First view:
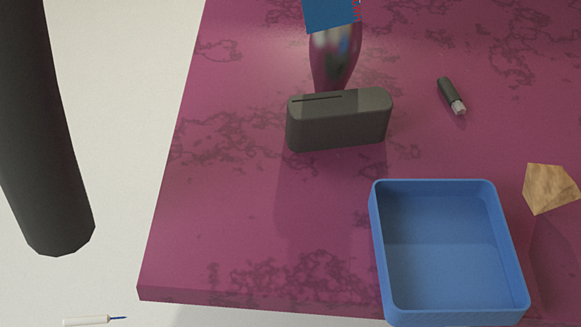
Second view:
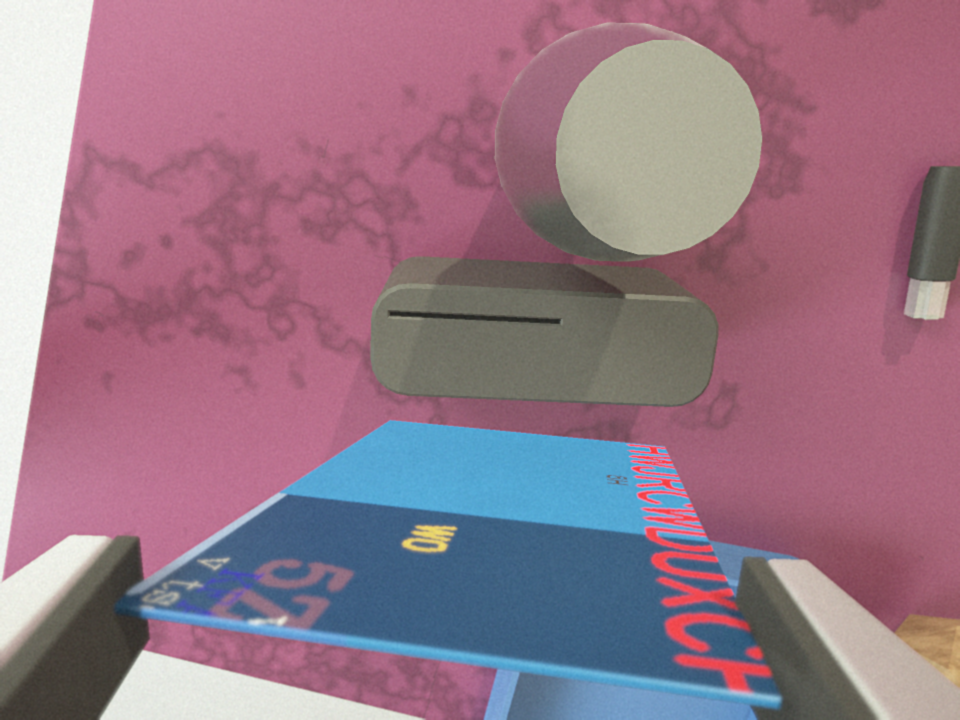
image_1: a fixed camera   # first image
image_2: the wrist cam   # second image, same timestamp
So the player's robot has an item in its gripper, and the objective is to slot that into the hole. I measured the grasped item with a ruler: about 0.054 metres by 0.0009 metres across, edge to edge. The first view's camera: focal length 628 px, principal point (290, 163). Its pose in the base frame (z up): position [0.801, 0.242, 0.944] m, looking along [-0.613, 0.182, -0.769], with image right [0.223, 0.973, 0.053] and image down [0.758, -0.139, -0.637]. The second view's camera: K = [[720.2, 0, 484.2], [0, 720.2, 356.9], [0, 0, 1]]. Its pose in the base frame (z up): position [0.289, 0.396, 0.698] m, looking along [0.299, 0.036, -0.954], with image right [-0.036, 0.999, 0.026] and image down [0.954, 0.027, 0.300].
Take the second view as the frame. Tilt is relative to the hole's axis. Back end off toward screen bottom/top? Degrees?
Toward screen top, 12°

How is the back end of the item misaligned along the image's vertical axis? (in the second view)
Tilted up

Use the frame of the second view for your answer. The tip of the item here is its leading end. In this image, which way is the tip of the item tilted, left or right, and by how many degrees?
Right, 10 degrees

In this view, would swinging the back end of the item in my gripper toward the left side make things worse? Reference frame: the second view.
Yes

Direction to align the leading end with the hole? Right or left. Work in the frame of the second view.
Left

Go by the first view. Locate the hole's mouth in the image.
(317, 98)

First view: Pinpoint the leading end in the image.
(334, 27)

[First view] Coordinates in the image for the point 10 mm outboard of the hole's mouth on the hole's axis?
(318, 91)

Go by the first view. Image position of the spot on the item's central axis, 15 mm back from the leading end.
(332, 13)

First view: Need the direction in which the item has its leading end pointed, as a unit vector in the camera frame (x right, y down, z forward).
[0.17, 0.74, 0.65]

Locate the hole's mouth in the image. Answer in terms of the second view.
(475, 318)

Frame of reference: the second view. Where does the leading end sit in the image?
(523, 435)

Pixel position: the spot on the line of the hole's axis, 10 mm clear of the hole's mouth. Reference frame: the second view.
(475, 326)

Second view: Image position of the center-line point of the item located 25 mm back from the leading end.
(509, 465)

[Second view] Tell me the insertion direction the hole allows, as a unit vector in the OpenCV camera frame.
[-0.03, -0.30, 0.95]

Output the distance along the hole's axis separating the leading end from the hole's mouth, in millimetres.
92.7

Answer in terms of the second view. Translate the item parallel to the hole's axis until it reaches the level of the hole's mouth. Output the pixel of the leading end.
(501, 318)

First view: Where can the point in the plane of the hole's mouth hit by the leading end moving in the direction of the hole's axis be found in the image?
(324, 97)

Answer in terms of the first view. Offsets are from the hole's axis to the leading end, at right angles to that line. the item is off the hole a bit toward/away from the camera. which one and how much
away, 3.1 mm

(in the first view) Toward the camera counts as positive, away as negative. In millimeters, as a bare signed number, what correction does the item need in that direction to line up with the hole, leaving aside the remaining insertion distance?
3.1

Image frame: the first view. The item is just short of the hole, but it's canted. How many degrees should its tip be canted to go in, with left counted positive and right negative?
+14°
